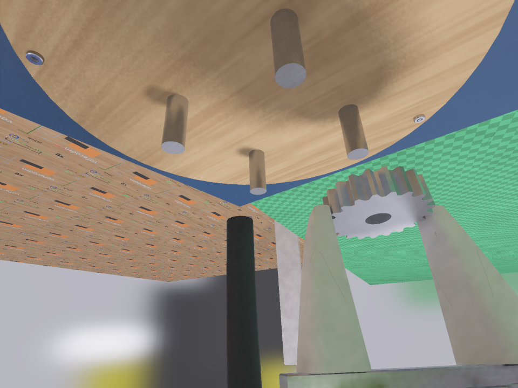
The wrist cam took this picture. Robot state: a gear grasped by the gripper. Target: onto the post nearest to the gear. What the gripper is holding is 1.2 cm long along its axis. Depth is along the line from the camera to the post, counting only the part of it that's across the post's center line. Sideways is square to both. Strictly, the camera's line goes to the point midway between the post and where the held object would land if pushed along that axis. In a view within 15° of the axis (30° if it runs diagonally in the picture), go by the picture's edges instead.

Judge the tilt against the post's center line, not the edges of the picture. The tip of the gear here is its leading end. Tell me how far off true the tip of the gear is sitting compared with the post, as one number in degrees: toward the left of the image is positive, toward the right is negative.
3°
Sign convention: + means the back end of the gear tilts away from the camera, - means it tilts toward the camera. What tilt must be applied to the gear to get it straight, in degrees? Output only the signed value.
+7
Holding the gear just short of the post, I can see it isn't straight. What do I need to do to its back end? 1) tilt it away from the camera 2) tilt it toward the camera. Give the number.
1
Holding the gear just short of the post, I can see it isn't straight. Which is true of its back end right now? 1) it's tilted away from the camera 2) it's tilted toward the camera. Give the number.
2
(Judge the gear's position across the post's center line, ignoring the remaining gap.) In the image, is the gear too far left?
No
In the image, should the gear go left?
Yes
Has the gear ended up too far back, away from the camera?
No
